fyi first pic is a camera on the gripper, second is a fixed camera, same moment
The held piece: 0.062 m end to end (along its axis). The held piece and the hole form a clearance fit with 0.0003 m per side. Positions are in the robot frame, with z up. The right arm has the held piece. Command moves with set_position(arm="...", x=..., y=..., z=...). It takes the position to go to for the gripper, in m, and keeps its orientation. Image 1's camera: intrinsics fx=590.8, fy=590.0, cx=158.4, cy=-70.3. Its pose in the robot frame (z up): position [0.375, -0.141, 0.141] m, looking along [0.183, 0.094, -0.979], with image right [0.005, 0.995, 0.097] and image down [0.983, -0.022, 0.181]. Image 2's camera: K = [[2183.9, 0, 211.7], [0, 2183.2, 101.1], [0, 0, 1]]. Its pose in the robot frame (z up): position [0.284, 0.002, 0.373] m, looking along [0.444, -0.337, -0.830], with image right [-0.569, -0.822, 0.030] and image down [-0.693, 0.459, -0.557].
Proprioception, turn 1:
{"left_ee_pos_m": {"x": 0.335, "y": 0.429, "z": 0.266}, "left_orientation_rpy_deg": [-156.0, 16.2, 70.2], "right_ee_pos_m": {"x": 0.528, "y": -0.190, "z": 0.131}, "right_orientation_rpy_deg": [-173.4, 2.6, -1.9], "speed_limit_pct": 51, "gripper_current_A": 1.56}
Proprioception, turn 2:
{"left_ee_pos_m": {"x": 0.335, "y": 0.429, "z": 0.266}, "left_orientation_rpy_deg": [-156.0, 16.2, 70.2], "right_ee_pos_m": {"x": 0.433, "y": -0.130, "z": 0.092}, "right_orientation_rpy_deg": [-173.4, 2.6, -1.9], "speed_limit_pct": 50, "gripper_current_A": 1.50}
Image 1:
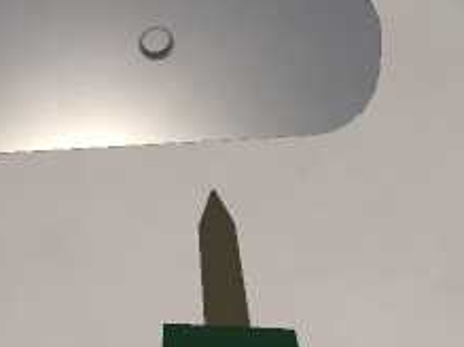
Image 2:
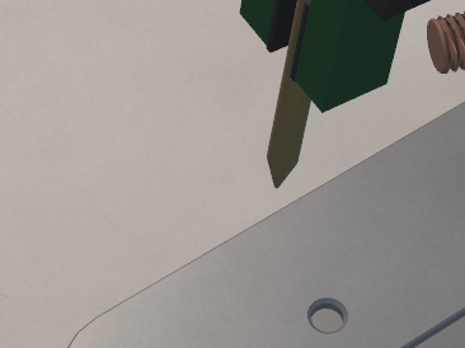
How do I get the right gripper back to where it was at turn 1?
set_position(arm="right", x=0.528, y=-0.190, z=0.131)
